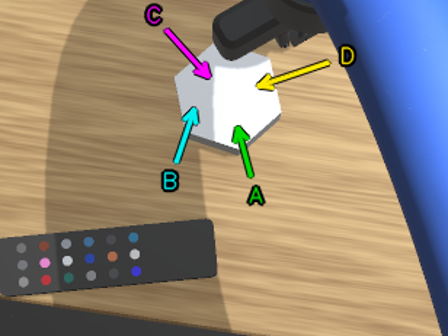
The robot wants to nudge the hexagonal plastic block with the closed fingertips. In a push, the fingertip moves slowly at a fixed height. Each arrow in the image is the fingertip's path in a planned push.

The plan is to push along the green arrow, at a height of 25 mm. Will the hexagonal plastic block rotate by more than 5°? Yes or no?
No
